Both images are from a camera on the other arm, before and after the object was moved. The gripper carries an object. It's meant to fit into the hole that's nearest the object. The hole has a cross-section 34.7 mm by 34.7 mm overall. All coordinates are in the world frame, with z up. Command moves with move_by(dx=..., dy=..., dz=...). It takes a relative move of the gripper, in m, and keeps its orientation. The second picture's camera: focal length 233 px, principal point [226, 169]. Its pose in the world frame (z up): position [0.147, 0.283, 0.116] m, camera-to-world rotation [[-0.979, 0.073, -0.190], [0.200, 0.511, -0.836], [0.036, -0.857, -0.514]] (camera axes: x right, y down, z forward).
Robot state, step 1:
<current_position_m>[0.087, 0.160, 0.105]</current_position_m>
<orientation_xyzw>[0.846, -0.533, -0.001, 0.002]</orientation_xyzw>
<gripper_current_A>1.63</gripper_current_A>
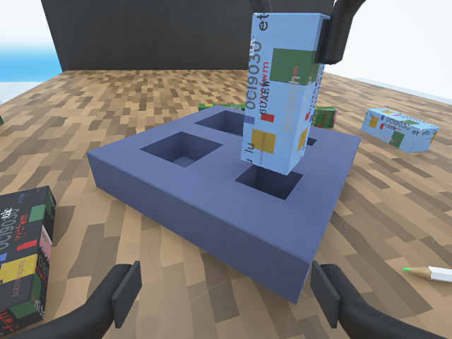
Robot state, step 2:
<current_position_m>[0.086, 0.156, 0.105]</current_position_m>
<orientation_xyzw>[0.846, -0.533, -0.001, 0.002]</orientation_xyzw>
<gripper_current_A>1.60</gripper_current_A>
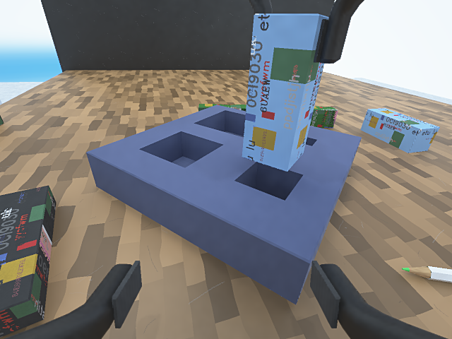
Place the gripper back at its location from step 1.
move_by(dx=0.001, dy=0.004, dz=0.000)
